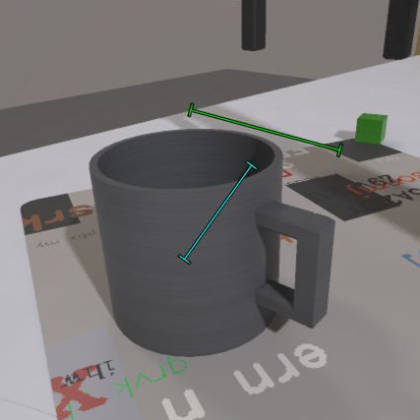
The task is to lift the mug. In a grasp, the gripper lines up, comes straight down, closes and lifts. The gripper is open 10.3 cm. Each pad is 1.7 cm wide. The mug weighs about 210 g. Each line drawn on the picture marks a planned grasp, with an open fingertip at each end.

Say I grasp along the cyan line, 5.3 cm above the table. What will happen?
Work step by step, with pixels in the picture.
Open fingertips: (184, 259) and (251, 165)
Way in: clear.
The fingers overlap it by 2.5 cm from their tips.
Width at the pads: 8.1 cm
Once gripped, the pads press on it about 15° from head-on.
Weight: about 210 g
Center of mass: (201, 247), 1.0 cm horizontally from the middle of where it's gripped
The pads can hold that.
Answer: It's held firmly, and lifts cleanly.
